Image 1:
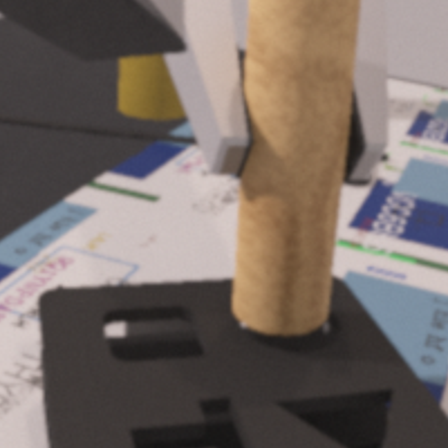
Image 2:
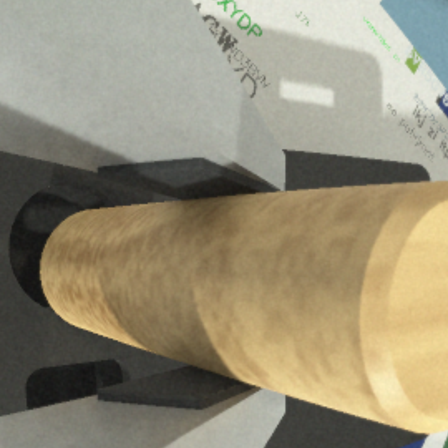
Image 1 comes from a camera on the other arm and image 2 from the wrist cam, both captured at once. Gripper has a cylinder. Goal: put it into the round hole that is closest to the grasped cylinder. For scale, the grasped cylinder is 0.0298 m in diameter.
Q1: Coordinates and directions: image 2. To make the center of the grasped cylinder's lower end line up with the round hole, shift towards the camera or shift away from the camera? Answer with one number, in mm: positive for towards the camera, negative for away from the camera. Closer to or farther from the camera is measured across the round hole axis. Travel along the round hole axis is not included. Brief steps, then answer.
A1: Image 2: tip at (93, 269), round hole at (70, 247)
Image 1: tip at (279, 313), round hole at (290, 322)
Let g be the gap along the axis, d the offset away from image 2's camera, and s the offset downward in image 2
s ≈ 5.7 mm
In image 2 it looks 5.3 mm out along the axis: 0.33 g + 0.94 d - 0.05 s = 5.3
In image 1 it looks 2.3 mm out along the axis: 0.86 g - 0.47 d - 0.2 s = 2.3
Solving: g = 6.1 mm, d = 3.8 mm
So: 3.8

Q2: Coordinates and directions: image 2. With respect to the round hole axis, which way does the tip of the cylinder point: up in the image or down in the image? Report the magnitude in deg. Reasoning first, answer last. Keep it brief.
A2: Tip at (93, 269)
50 mm back along its center line: (193, 280)
If it were straight, that would be at (192, 268)
The difference has a component of 11.5 px down in the image
At about 5.43 px/mm, that's 11.5 / 5.43 = 2.1 mm
Its tail end leans asin(2.1 / 50) = 2° that way, so its tip points up in the image
So: up, 2°
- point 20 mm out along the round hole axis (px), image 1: (298, 268)
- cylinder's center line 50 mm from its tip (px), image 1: (292, 164)
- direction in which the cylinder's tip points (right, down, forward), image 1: [-0.05, 0.88, 0.48]
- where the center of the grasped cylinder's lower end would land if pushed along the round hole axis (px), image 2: (85, 269)
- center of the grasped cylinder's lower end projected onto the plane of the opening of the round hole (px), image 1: (277, 330)
